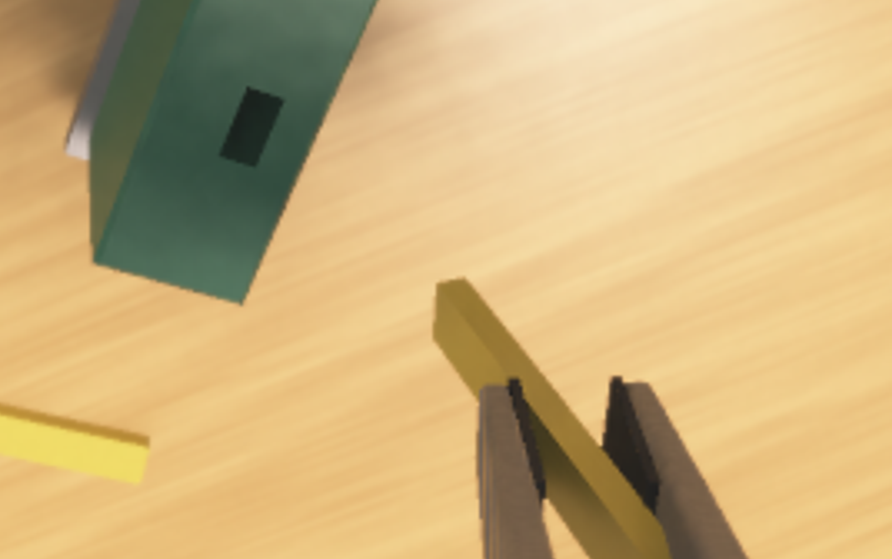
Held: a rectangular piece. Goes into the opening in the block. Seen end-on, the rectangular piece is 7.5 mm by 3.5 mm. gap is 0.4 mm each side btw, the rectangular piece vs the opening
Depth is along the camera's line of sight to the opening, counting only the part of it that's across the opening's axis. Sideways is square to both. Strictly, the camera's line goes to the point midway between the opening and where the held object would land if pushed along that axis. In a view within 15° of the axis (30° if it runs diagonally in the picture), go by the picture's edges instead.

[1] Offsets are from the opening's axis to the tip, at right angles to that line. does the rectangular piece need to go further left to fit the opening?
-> yes
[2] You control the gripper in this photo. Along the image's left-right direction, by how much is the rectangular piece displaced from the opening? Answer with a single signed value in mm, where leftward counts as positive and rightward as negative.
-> -12 mm
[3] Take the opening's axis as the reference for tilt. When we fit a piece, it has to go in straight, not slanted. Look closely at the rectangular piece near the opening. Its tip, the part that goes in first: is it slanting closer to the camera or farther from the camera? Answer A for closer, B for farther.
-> A
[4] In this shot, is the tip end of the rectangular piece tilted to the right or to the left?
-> It's tilted to the left.
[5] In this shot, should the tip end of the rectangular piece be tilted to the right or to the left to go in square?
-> It should be tilted to the right.
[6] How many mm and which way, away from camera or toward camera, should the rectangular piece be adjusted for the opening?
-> 26 mm toward the camera.
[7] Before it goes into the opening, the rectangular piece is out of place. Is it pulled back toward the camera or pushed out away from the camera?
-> Pushed out
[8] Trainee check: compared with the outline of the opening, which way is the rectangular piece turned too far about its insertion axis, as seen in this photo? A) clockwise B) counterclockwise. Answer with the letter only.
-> B
